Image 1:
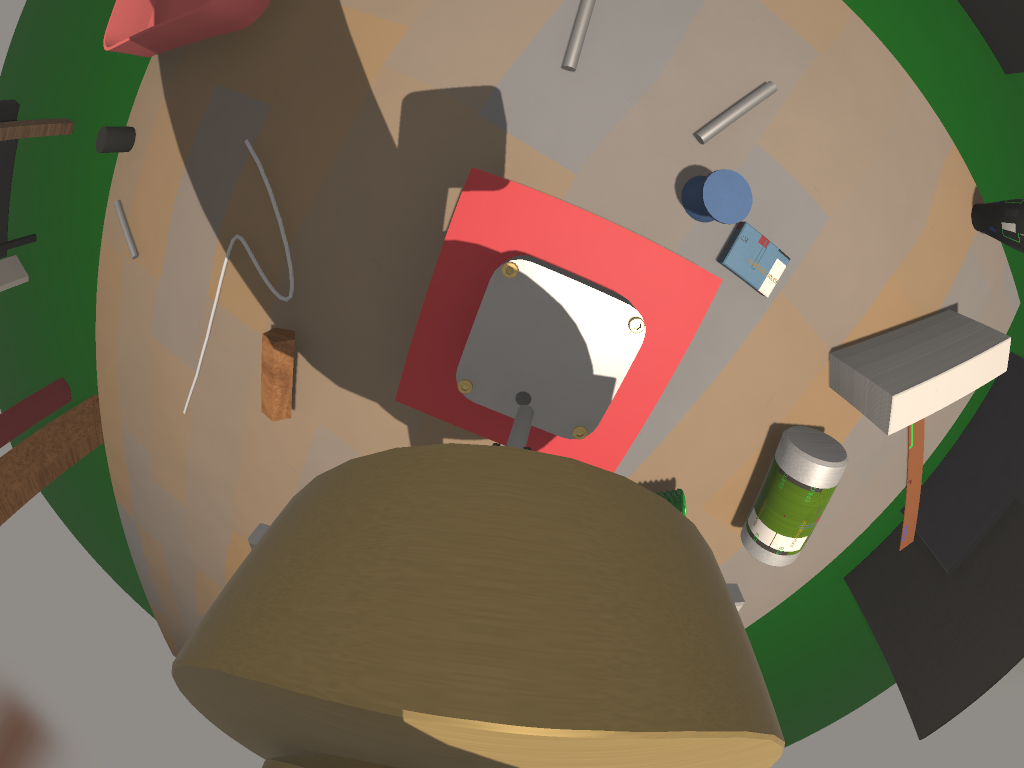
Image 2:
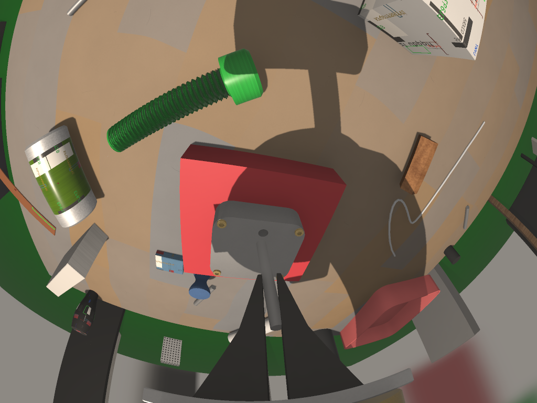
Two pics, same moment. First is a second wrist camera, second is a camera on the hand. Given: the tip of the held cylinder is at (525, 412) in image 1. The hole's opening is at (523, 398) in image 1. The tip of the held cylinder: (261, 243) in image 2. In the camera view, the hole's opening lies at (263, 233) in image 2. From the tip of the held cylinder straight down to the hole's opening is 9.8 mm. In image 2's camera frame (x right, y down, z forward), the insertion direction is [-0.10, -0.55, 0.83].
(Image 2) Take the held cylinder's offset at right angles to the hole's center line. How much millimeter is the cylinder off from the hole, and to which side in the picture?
1.9 mm to the left
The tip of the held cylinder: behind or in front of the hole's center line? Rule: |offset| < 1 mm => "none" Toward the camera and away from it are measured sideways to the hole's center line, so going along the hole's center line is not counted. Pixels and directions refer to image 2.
none
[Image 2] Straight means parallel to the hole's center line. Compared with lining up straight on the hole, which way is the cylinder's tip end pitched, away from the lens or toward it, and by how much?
Away from the lens, 2.0°
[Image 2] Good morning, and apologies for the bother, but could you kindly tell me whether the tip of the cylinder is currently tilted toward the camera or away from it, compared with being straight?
Away
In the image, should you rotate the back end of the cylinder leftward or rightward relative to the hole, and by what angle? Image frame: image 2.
Leftward, 3.0°
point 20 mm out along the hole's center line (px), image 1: (518, 423)
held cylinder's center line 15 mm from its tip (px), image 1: (519, 433)
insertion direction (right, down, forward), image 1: [0.11, -0.40, 0.91]
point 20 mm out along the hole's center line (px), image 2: (266, 256)
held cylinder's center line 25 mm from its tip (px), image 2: (267, 276)
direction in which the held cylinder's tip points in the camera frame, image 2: [-0.15, -0.52, 0.84]
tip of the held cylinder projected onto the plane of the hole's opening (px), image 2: (260, 232)
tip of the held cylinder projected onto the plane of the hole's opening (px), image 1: (527, 400)
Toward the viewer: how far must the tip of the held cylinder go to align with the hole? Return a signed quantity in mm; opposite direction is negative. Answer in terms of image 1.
0.4
